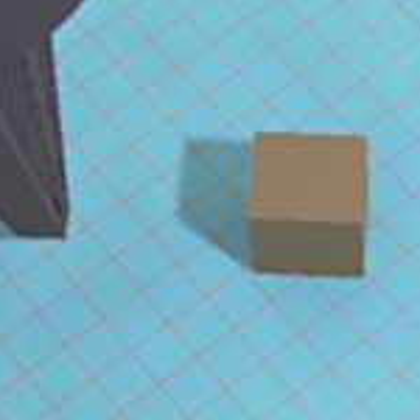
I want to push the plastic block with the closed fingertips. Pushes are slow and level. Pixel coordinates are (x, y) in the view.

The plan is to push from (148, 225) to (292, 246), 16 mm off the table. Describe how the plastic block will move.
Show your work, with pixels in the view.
In the view, it goes mostly right.
The center of mass is at (310, 206).
The push's line passes below the center of mass.
Pushing right, below the center of mass, turns it counterclockwise.
Answer: It slides, and turns counterclockwise by about 25° (seen from above).
